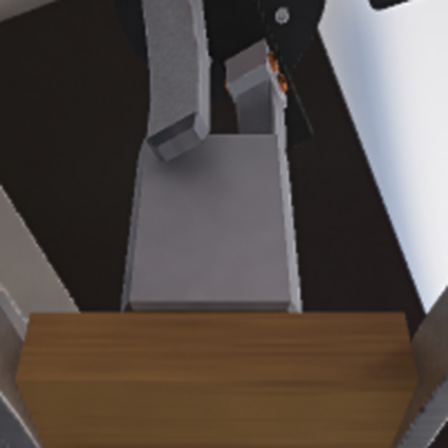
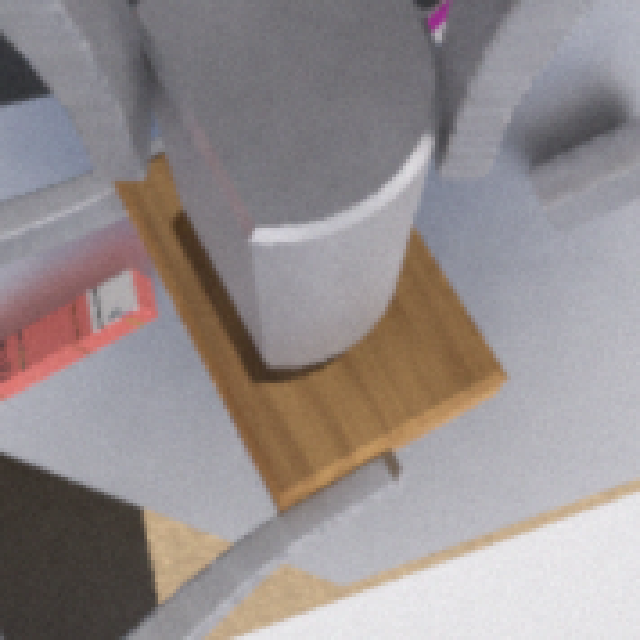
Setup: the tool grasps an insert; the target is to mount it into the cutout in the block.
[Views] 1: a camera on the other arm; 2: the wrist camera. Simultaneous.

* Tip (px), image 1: (211, 344)
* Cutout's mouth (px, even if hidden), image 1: (204, 367)
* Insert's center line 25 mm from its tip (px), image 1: (212, 260)
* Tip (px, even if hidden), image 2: (282, 253)
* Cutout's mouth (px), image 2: (267, 270)
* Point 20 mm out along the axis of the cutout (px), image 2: (262, 227)
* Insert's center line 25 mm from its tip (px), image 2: (278, 191)
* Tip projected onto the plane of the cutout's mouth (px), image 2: (283, 269)
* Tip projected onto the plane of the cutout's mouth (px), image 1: (210, 376)
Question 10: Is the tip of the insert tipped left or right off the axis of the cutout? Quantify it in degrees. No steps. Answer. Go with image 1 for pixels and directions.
0°
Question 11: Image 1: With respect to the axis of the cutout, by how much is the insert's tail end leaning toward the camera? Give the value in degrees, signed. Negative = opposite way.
0
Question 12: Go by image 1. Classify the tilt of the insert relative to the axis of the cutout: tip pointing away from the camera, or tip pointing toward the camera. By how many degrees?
0°
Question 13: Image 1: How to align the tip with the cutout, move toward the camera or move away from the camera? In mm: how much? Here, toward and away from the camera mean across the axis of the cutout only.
Toward, 2 mm
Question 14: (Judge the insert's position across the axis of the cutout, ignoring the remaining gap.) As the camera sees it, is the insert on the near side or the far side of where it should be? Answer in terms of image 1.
the far side
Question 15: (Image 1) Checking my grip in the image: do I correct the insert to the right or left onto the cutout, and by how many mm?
Left, 1 mm
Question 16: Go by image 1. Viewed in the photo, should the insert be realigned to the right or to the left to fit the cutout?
Left
